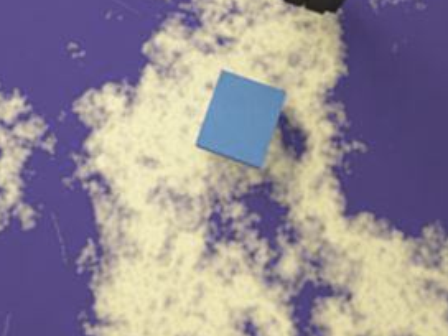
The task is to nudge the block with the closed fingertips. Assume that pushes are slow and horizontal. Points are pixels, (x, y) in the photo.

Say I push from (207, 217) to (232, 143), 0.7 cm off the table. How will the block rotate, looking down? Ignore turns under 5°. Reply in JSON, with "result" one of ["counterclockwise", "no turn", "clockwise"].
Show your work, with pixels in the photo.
In the photo, it goes mostly up.
The center of mass is at (240, 120).
The push's line passes through the center of mass.
Pushing up, through the center of mass, slides it with almost no turn.
Answer: {"result": "no turn"}
